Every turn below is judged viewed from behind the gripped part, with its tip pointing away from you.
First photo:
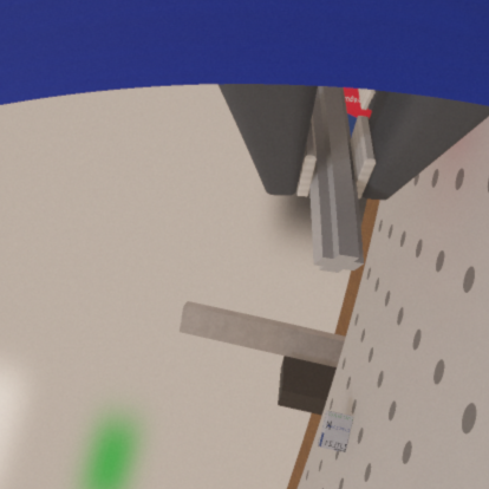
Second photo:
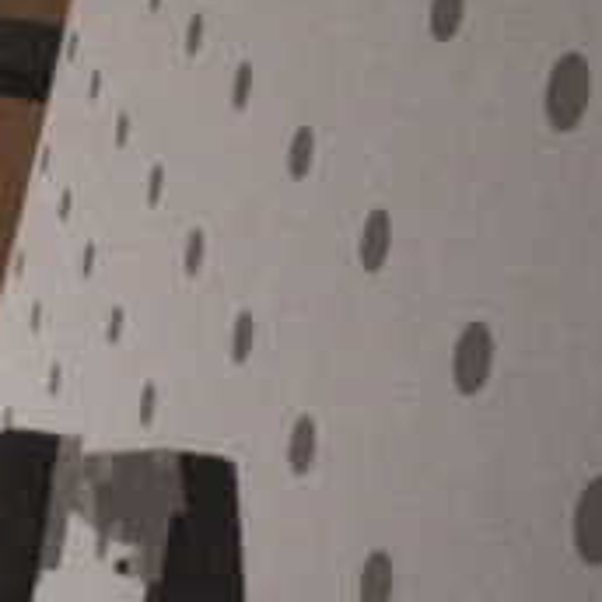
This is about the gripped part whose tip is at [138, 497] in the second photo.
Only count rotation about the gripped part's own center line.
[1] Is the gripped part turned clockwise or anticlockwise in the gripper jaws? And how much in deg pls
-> Clockwise, 15.9 degrees
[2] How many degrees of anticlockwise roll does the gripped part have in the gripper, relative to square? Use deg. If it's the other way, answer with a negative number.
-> -15.9
